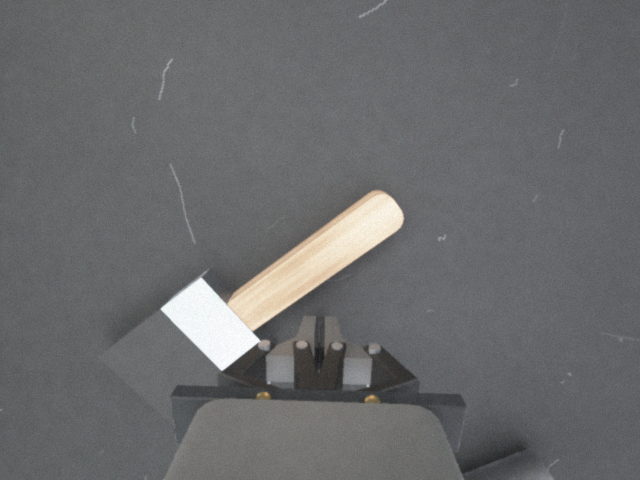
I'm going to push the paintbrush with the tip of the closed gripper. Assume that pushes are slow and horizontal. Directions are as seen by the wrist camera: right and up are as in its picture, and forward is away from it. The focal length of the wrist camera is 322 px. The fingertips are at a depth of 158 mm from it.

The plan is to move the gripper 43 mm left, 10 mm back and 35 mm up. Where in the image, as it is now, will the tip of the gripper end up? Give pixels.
(227, 257)

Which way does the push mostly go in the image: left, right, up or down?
left

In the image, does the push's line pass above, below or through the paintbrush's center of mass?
Above it

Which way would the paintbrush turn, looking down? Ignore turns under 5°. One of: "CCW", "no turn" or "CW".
CCW
